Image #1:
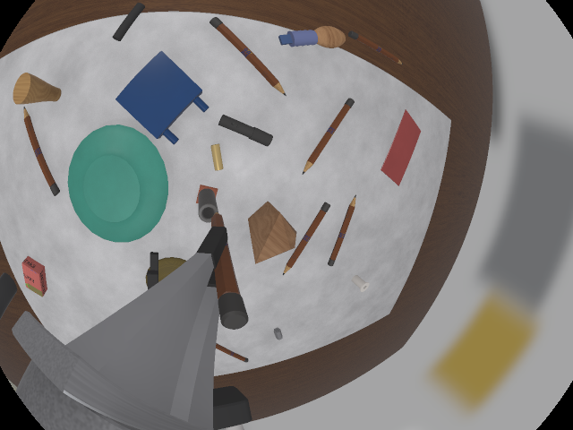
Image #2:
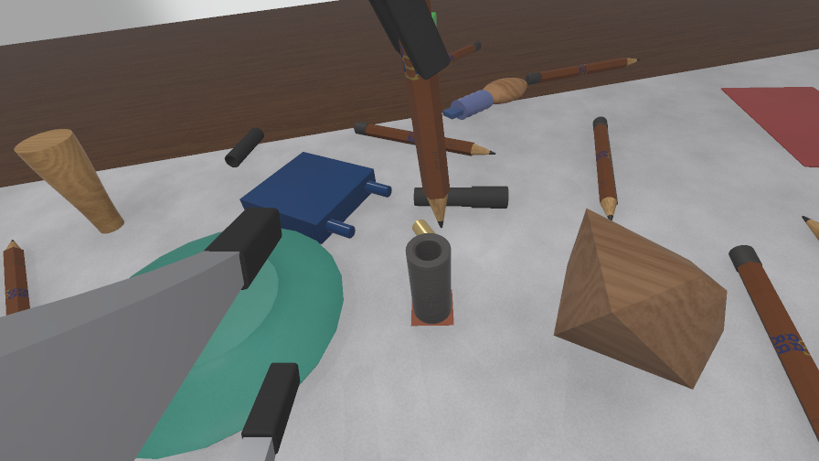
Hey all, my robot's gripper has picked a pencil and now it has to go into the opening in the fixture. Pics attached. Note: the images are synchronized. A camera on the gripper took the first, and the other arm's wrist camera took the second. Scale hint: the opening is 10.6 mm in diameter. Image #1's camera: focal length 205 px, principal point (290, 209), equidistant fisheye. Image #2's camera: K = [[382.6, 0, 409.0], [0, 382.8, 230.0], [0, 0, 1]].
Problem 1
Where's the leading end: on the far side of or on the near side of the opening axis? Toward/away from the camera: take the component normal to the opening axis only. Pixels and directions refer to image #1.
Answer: Near side

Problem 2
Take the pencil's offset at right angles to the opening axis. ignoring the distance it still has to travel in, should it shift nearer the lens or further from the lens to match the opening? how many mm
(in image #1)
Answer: further from the lens, 3 mm

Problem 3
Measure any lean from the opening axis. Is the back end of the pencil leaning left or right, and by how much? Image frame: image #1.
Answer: Left, 2°

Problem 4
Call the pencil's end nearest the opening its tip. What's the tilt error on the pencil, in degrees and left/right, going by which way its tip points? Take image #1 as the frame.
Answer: 2° right

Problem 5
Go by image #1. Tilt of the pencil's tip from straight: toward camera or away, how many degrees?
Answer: Away, 7°

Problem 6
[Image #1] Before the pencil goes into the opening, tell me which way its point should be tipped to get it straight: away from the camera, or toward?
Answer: Toward
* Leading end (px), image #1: (216, 212)
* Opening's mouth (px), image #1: (208, 213)
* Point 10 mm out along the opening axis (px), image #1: (209, 218)
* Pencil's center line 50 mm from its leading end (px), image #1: (219, 238)
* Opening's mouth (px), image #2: (428, 248)
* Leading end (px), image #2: (441, 227)
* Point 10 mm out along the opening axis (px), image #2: (426, 231)
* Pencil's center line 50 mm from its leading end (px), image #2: (424, 101)
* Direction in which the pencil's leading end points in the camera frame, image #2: [0.15, 0.76, 0.64]
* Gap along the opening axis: 6 mm
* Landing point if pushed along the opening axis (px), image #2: (441, 238)
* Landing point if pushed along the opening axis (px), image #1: (215, 209)

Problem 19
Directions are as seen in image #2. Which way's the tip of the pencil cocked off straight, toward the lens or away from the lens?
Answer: Toward

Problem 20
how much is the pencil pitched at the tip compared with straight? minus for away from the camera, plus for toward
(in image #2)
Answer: +6°
